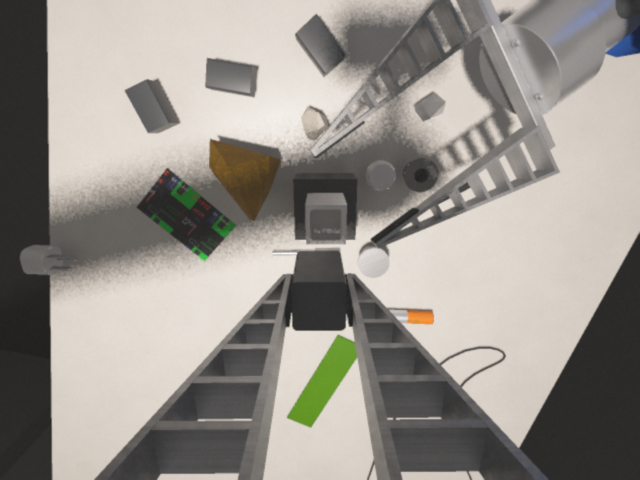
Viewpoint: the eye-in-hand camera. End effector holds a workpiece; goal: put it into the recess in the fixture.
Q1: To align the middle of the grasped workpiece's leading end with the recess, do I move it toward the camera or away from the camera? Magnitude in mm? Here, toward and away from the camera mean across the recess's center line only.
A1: Toward, 2.7 mm
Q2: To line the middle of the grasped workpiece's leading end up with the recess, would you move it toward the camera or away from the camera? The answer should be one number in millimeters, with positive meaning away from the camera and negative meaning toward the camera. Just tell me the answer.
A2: -2.7
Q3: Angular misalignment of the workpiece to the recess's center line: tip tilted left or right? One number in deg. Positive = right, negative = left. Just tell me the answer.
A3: -0.4
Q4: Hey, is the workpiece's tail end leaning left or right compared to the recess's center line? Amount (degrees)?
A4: Right, 0.4°
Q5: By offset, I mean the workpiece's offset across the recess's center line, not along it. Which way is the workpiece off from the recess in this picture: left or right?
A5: left
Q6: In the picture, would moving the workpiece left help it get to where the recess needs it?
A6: No
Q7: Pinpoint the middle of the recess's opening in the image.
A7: [326, 225]
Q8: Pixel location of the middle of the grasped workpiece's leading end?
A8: [318, 271]
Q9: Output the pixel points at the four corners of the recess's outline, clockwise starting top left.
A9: [309, 209], [342, 209], [341, 240], [310, 240]
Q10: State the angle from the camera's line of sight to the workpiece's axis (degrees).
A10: 23.5°
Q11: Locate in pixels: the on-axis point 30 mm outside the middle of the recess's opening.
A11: [326, 237]
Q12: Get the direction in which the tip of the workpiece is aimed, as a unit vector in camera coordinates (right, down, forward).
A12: [-0.01, -0.31, 0.95]
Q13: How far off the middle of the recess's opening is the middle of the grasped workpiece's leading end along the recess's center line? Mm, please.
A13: Hard to tell at this size: roughly 72 to 99 mm. A closer look would settle it.
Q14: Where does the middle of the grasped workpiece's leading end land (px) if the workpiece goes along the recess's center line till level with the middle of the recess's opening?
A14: [319, 228]
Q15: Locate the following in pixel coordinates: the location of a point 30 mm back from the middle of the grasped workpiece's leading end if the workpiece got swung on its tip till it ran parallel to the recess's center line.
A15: [318, 298]
